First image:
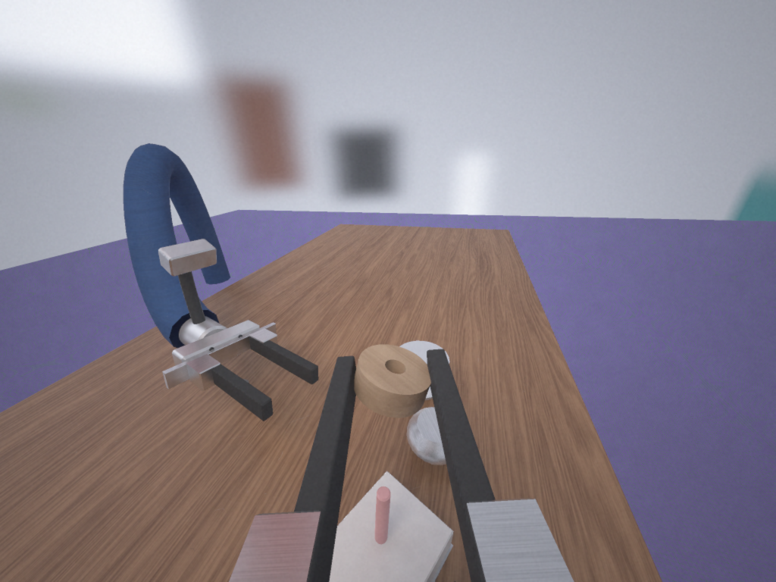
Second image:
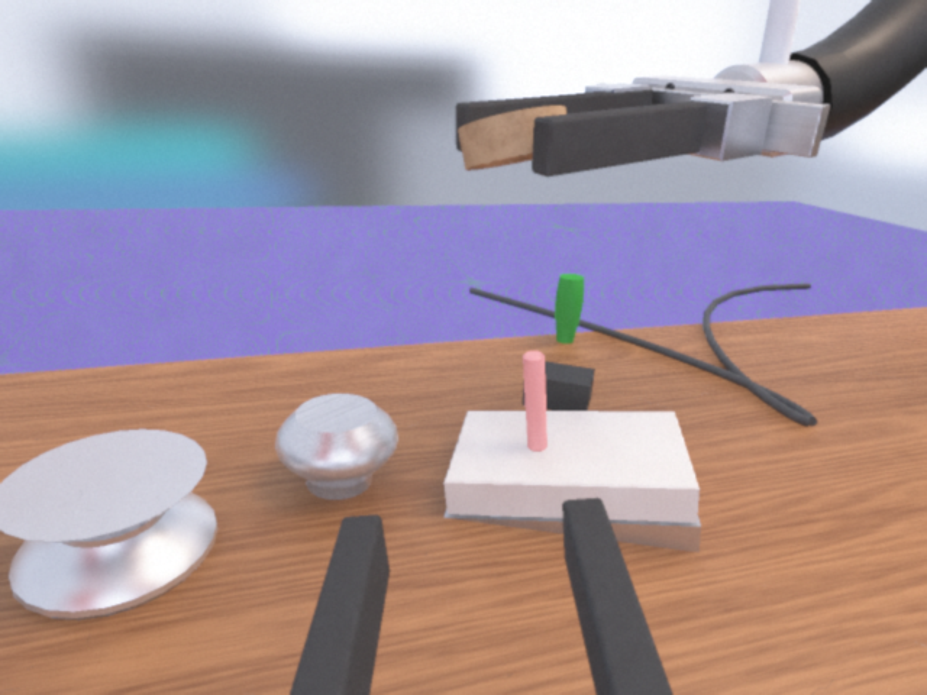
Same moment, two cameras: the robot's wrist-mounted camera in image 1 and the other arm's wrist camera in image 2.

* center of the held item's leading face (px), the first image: (389, 388)
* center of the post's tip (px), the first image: (383, 492)
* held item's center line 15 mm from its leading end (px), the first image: (395, 367)
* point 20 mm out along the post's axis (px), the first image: (384, 472)
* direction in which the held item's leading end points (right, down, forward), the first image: [-0.23, 0.92, 0.33]
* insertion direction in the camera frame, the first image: [-0.04, 0.94, 0.34]
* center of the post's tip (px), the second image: (533, 354)
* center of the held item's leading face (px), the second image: (517, 160)
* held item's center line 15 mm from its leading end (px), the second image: (511, 121)
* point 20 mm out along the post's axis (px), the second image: (531, 313)
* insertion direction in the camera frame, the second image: [0.08, 0.93, 0.37]
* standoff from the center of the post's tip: 87 mm
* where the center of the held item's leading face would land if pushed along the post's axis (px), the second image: (527, 356)
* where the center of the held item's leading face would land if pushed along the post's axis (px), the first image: (383, 486)
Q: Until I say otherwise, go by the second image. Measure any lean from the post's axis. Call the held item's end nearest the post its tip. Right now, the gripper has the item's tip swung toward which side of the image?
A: Right
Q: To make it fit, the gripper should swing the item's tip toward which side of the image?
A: Left
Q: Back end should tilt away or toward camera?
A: toward
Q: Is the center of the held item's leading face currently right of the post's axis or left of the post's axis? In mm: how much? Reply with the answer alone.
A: left, 3 mm
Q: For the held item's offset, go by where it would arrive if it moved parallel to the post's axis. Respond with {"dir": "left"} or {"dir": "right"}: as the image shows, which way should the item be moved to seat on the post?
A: {"dir": "right"}
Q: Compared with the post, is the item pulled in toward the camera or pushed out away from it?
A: Pulled in
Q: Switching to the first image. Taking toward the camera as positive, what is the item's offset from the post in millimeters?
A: -4 mm
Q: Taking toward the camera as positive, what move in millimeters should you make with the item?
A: 4 mm
